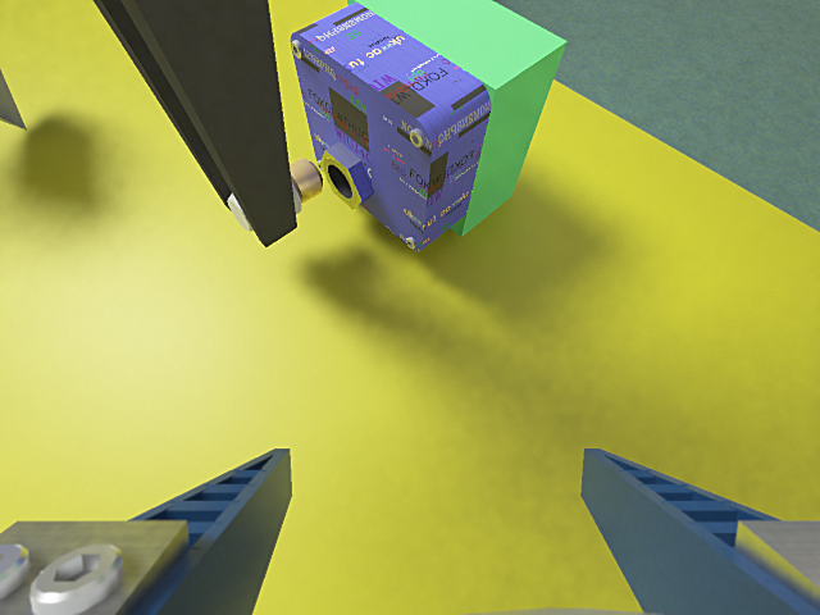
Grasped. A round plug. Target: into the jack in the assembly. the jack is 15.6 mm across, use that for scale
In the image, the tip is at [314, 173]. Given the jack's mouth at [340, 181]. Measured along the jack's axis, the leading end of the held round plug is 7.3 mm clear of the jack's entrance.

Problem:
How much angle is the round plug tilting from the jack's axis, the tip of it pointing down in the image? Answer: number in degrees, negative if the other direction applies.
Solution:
+3

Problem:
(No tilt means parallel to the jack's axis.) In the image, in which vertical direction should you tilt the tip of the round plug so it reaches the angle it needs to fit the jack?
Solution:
Up

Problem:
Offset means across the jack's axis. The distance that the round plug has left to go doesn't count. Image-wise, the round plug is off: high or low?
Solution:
High

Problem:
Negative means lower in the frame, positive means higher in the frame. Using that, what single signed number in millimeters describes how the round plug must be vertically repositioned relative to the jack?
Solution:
-7.9 mm

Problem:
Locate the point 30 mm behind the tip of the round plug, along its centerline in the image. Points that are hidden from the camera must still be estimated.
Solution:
[250, 209]

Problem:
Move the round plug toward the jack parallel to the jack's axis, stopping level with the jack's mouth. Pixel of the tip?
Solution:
[328, 164]

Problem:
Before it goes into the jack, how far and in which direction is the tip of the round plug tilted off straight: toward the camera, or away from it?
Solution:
4° away from the camera

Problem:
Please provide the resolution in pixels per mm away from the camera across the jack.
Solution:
0.9

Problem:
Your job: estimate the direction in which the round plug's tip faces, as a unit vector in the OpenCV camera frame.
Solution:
[0.71, -0.57, 0.40]
